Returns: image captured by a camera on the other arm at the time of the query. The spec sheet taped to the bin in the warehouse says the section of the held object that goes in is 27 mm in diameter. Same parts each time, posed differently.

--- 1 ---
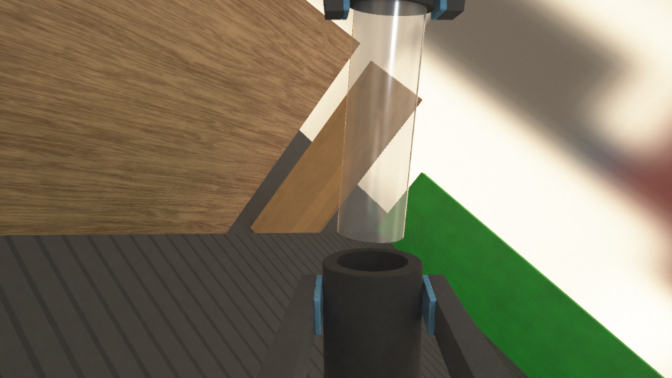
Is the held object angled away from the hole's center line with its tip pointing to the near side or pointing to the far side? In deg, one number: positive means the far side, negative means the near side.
2

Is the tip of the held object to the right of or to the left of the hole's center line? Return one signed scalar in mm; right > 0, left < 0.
-0.9
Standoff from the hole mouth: 7.9 mm

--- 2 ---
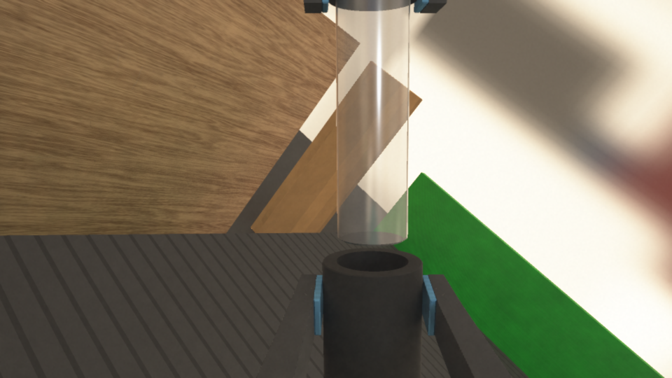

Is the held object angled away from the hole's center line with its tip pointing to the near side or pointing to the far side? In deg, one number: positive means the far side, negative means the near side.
0

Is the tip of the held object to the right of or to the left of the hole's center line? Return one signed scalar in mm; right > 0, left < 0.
0.0
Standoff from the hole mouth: 8.8 mm

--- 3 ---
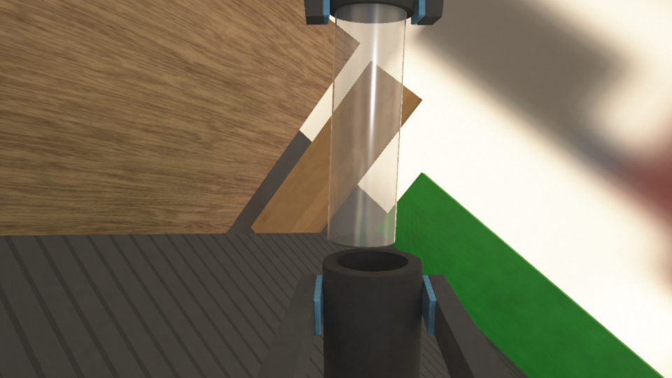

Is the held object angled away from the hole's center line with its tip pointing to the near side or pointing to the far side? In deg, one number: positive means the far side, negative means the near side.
-1

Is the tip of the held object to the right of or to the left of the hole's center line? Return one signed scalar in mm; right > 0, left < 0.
-4.4
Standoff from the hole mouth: 6.2 mm

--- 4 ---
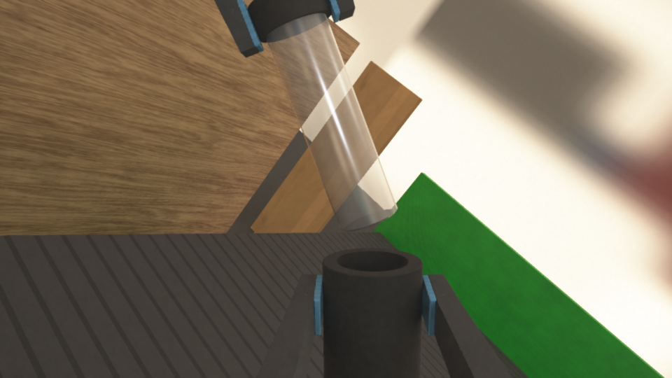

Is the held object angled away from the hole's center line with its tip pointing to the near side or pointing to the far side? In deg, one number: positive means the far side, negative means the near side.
2

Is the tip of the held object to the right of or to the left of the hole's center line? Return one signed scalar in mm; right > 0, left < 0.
-1.2
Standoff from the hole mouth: 10.6 mm

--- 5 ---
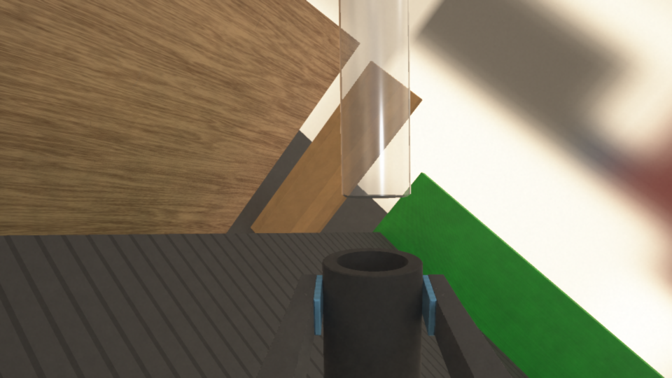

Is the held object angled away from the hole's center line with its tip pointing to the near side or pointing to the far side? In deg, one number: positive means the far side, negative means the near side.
-5

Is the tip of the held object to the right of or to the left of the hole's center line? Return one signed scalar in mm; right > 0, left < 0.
1.5
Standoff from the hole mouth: 24.6 mm

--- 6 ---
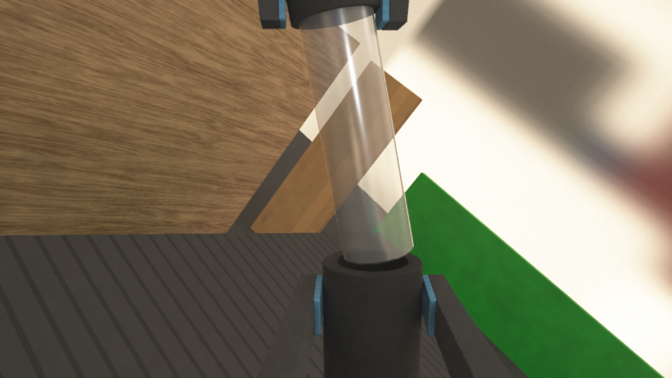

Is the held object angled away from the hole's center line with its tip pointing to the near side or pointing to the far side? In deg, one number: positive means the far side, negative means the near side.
2

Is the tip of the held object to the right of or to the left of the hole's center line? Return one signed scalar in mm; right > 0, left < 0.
2.6
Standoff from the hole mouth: 3.5 mm

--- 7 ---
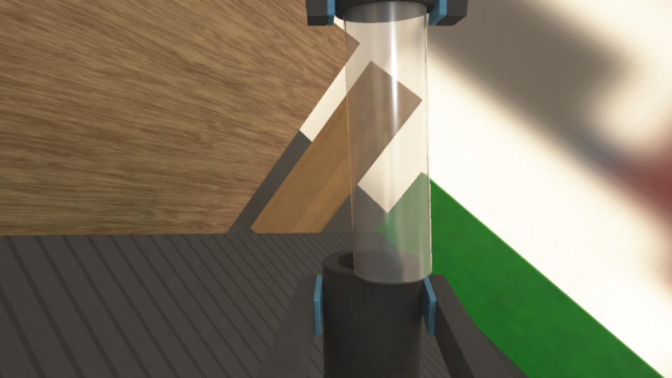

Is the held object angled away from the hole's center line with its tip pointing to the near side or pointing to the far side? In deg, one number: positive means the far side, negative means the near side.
0

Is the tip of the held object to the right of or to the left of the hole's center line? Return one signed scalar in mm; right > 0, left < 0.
7.5
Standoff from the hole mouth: 0.6 mm

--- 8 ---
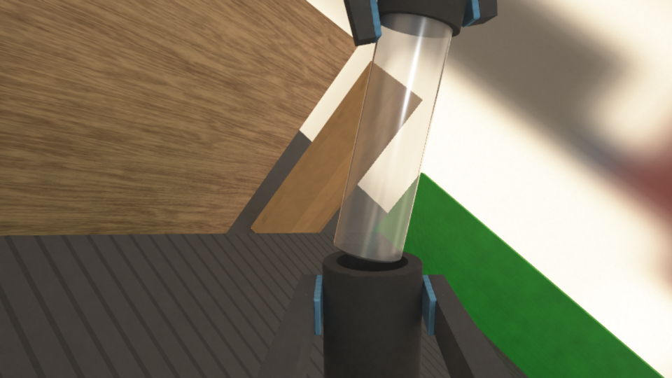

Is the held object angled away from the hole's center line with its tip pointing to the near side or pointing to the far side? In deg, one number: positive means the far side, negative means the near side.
-2

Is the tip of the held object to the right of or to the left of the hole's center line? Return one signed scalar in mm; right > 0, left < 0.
-2.2
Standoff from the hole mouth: 2.7 mm
